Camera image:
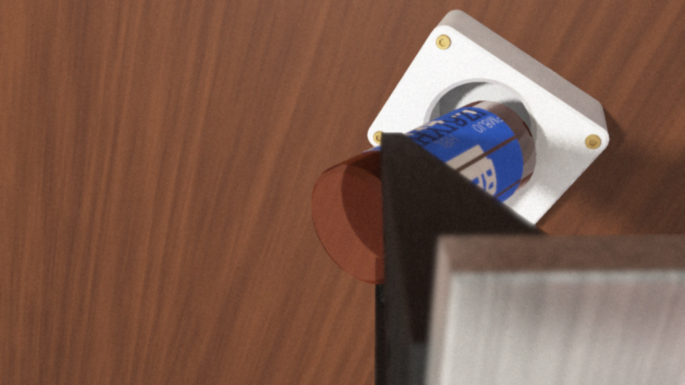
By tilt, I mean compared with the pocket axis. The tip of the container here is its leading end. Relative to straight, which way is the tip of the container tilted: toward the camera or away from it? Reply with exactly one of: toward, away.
toward
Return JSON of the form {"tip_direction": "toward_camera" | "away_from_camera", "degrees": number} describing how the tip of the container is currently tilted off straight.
{"tip_direction": "toward_camera", "degrees": 4}
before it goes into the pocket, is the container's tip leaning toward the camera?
yes
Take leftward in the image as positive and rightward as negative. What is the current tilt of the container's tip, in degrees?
-24°
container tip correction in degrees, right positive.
-24
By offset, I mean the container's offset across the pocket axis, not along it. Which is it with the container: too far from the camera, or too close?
Too far from the camera, 1 mm.
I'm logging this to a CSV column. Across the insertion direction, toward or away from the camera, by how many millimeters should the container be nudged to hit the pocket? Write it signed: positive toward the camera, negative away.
1
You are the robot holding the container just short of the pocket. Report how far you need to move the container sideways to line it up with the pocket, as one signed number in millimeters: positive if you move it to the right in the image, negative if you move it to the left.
-6 mm
